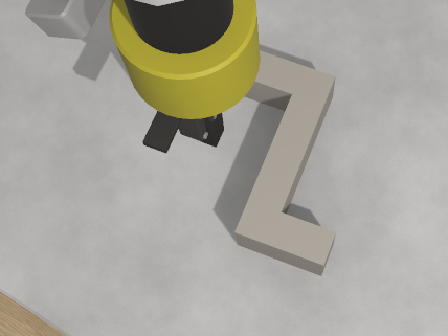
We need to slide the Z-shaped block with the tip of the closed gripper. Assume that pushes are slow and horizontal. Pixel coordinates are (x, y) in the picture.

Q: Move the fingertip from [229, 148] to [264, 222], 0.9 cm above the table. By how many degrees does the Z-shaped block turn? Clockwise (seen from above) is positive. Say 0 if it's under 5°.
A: -12

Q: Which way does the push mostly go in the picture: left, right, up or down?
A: down
